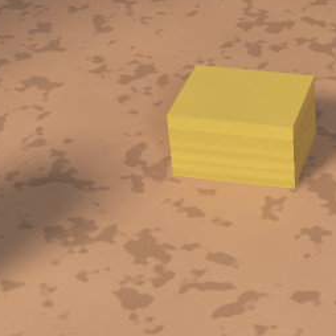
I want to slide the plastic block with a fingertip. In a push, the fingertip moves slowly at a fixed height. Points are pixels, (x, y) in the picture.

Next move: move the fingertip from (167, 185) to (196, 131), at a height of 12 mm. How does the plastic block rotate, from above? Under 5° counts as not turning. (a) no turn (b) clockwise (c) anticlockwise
b
